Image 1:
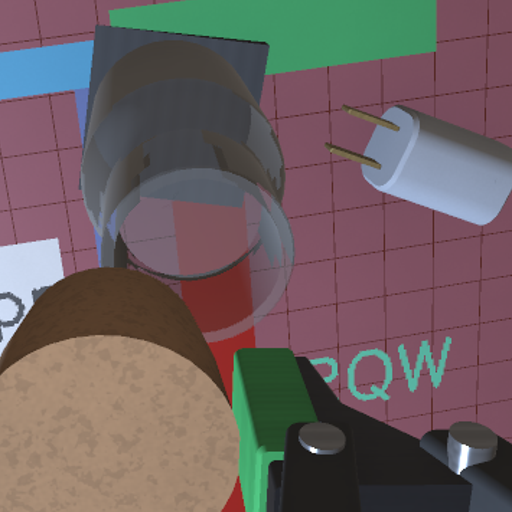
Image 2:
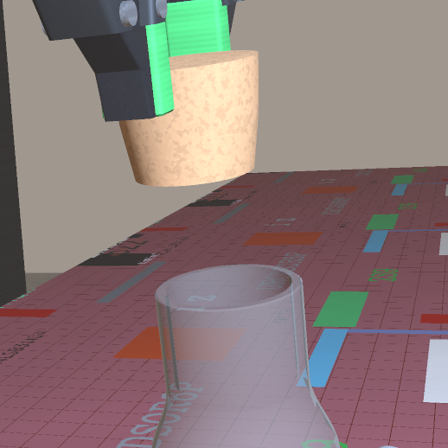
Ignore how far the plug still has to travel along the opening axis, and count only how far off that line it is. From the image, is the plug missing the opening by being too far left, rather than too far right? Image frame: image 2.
Yes
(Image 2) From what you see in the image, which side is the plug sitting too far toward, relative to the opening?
The left
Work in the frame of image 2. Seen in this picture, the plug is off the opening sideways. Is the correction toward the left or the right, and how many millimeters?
Toward the right, 5.1 mm
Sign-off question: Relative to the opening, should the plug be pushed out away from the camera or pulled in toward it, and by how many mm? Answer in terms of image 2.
Out away from the camera, 14.5 mm
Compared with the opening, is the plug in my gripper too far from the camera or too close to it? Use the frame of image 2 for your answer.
It's too close to the camera.
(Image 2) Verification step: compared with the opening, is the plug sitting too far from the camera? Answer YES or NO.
NO
